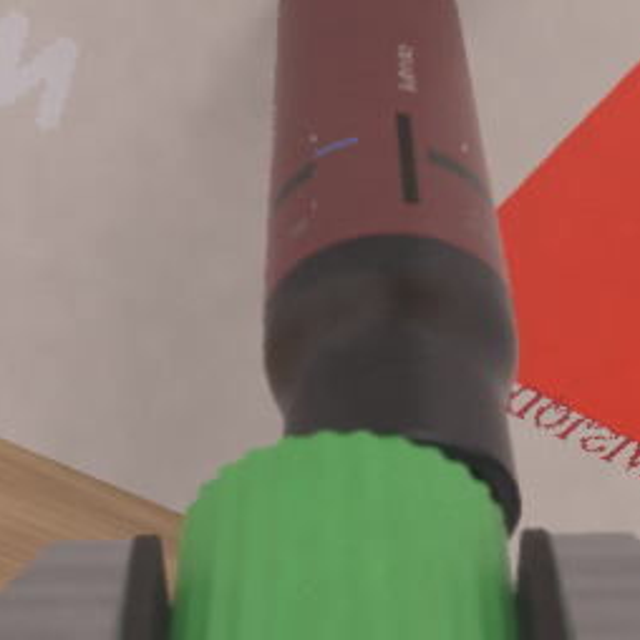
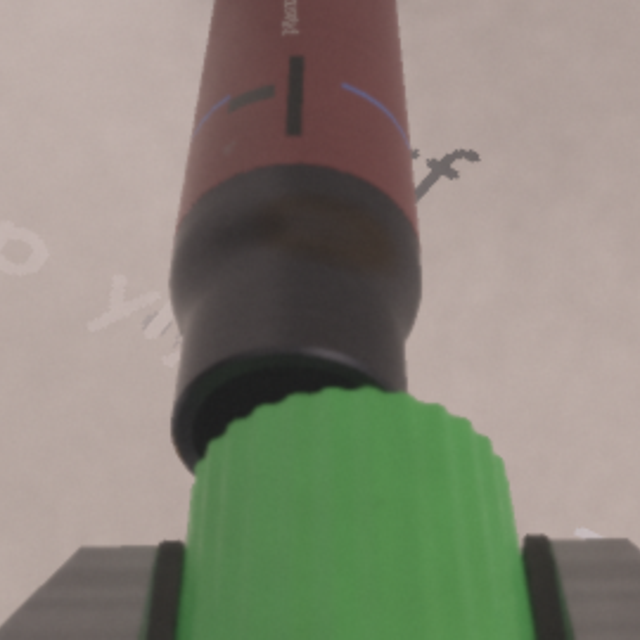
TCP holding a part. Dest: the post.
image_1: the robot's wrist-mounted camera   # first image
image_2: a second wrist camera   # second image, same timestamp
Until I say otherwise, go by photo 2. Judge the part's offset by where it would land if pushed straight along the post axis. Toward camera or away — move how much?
2 mm toward the camera.

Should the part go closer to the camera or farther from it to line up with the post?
Closer

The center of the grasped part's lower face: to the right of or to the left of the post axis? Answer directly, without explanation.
right

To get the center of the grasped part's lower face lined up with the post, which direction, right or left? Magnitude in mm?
left, 5 mm
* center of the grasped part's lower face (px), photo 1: (343, 544)
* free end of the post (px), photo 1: (401, 516)
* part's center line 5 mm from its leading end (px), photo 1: (343, 603)
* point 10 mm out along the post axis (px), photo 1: (409, 632)
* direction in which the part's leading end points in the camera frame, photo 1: [0.01, -0.51, 0.86]
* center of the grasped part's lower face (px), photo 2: (350, 497)
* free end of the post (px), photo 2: (290, 436)
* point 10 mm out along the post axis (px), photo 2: (286, 544)
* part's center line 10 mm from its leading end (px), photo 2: (353, 616)
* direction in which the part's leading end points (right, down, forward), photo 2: [-0.01, -0.55, 0.84]
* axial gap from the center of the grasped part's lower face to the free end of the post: 4 mm
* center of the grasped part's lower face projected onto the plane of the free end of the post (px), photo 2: (349, 454)
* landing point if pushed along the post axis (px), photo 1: (342, 499)
